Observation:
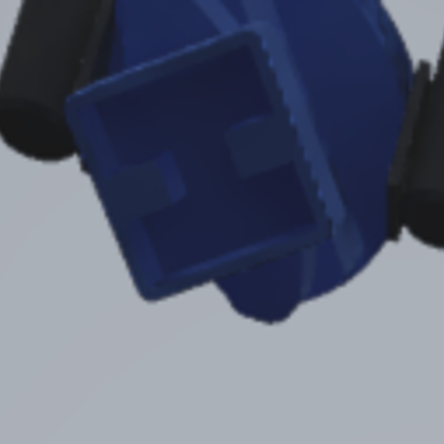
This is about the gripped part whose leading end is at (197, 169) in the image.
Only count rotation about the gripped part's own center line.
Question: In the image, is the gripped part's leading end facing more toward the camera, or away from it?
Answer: toward

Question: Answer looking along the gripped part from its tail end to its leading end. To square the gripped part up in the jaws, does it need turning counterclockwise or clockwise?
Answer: counterclockwise
